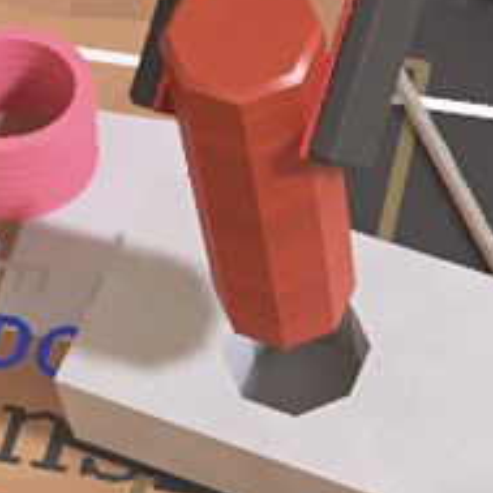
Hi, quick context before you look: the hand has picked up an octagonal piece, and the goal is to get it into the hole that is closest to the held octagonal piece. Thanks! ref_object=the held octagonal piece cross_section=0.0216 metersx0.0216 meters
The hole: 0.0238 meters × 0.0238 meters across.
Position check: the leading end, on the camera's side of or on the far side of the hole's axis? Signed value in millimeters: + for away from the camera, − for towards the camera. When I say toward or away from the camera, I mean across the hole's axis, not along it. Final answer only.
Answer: -0.1
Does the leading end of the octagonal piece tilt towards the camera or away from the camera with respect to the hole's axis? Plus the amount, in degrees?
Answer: 0 deg
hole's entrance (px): [295, 348]
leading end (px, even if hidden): [285, 289]
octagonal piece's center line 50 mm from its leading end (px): [258, 132]
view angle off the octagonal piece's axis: 28 deg
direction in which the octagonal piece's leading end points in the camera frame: [0.15, 0.54, 0.83]
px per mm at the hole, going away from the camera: 5.3
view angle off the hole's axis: 27 deg
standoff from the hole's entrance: 21.4 mm
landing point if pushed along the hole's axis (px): [296, 348]
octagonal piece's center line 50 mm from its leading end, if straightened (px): [256, 131]
